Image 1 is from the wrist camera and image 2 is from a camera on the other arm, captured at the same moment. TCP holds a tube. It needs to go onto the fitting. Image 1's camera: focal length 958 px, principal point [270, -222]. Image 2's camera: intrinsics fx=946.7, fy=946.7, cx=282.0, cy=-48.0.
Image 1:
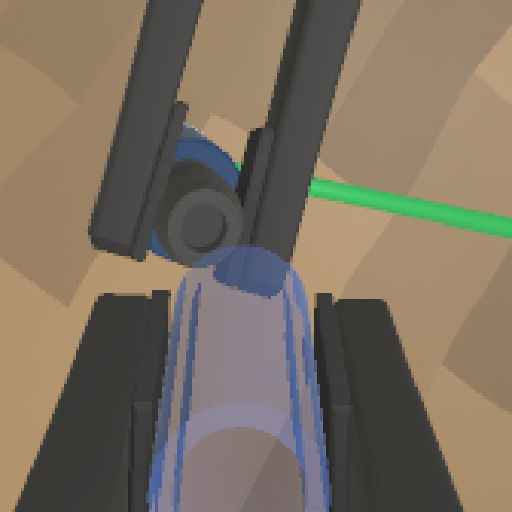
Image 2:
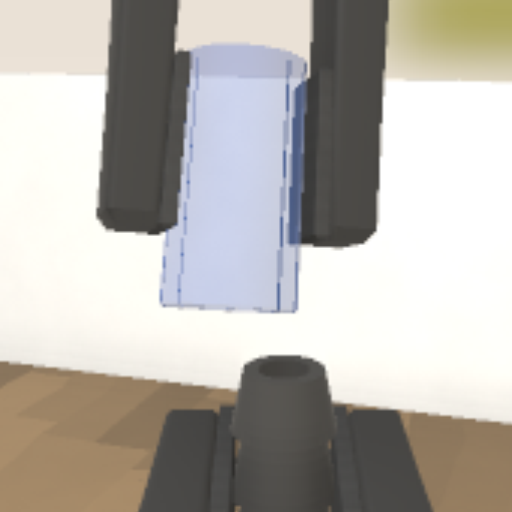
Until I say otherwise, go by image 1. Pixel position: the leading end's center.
[240, 311]

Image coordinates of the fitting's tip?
[203, 227]

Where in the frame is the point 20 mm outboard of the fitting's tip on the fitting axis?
[219, 254]

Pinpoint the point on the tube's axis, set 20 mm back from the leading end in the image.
[240, 406]

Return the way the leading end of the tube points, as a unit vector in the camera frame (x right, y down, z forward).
[-0.03, 0.01, 1.00]

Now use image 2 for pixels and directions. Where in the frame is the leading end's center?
[228, 309]

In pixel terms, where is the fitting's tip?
[284, 368]

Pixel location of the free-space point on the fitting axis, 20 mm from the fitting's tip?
[284, 203]

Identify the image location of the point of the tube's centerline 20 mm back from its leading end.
[237, 157]

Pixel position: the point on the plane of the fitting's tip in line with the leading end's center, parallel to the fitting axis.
[227, 347]

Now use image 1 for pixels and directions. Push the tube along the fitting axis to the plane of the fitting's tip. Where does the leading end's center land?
[236, 303]

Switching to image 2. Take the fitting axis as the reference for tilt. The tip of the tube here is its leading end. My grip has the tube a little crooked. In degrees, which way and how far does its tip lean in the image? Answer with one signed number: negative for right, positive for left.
3°

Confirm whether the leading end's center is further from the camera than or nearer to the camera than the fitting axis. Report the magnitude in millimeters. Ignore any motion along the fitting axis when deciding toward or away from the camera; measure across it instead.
8.2 mm further

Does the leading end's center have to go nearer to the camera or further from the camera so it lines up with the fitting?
nearer

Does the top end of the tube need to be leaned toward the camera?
Yes

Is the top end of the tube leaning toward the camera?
No

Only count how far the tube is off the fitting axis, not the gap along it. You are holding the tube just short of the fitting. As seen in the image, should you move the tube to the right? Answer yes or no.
Yes

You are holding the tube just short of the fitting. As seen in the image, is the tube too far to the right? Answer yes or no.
No

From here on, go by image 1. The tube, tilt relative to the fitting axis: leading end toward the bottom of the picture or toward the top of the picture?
up

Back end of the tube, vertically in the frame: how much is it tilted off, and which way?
16°, down
